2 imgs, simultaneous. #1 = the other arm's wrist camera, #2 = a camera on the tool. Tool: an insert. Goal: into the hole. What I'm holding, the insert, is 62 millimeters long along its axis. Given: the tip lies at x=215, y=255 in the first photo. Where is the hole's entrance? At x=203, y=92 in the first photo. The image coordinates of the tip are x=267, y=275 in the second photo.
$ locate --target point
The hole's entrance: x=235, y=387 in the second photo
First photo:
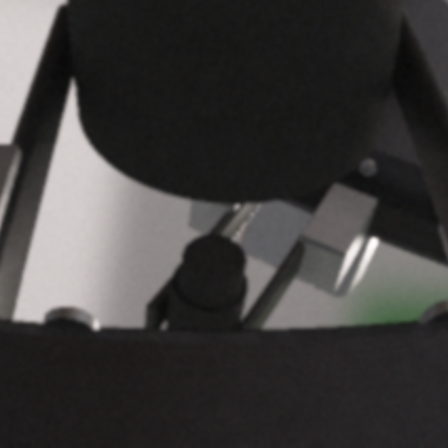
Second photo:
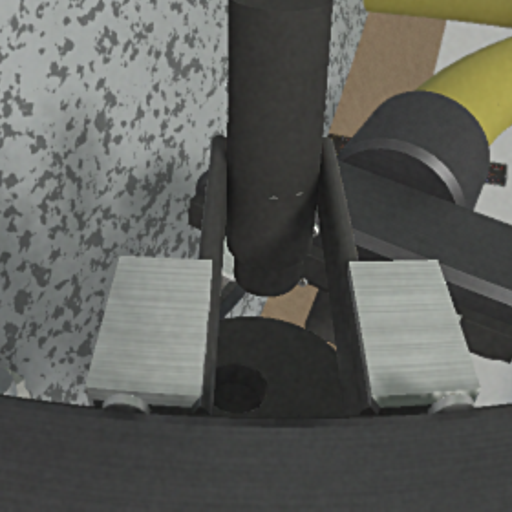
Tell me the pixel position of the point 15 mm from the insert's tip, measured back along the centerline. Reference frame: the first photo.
x=207, y=296

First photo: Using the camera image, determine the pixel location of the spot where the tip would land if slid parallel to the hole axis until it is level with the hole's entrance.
x=219, y=93

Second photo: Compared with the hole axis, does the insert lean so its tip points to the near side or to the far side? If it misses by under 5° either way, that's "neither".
neither

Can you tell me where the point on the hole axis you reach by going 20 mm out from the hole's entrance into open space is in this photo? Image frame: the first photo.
x=202, y=172

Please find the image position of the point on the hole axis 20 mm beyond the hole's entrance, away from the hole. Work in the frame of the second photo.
x=243, y=342

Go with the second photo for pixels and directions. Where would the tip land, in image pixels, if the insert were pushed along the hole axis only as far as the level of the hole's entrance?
x=245, y=392

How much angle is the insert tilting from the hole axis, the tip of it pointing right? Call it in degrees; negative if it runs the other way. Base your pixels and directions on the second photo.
5

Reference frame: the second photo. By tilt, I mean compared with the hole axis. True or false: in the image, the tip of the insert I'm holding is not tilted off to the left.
True

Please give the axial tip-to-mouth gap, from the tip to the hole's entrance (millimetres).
45.3

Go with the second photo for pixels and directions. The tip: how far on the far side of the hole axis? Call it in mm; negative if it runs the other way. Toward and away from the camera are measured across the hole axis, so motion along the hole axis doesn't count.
-1.1

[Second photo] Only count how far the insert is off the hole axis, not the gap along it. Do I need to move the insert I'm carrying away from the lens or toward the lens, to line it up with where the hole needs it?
I need to move it away from the lens.

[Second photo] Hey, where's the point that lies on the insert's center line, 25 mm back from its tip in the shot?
x=272, y=179

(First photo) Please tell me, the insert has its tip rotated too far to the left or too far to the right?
Too far to the right.

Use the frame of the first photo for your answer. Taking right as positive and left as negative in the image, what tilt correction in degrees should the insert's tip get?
-5°
